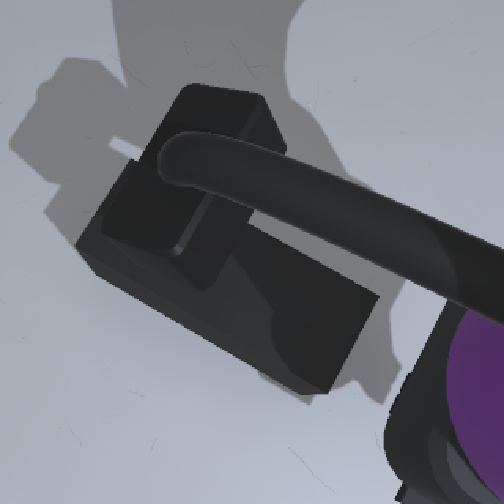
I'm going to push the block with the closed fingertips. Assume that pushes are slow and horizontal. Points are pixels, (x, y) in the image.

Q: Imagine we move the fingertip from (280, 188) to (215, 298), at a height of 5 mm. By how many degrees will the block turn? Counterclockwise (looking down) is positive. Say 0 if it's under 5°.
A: 0
